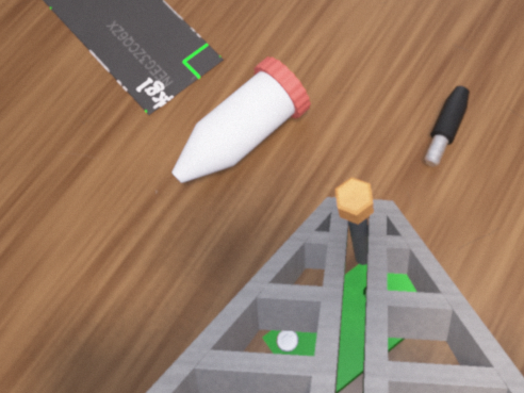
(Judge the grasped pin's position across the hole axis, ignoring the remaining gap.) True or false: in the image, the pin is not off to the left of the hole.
False
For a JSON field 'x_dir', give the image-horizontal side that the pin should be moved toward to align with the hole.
right
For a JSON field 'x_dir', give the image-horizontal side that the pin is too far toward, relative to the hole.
left
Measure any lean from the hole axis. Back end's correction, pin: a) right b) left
a
